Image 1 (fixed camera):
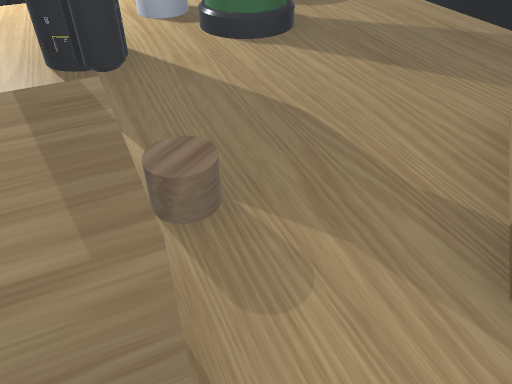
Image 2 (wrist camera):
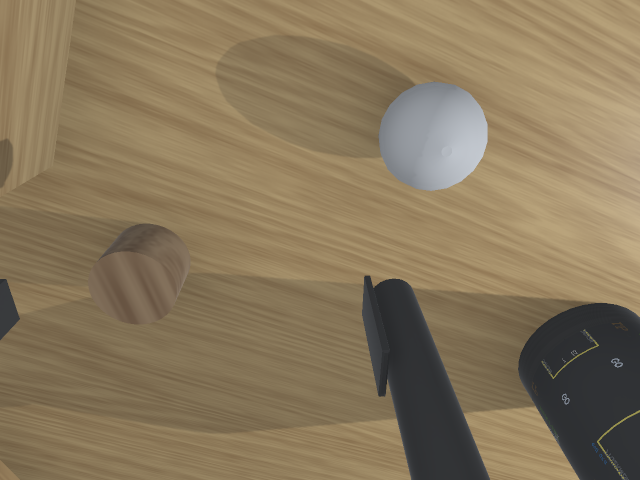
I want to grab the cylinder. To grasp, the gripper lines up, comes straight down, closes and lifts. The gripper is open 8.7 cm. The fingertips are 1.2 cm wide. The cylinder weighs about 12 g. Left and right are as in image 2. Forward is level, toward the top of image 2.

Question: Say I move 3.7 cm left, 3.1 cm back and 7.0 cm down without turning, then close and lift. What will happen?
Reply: It's held firmly, and lifts cleanly.

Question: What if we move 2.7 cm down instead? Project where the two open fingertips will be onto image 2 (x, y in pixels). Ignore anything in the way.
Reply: (65, 248) and (352, 246)

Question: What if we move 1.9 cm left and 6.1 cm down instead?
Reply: (56, 207) and (293, 207)

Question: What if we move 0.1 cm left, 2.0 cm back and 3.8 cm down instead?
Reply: (92, 286) and (345, 284)
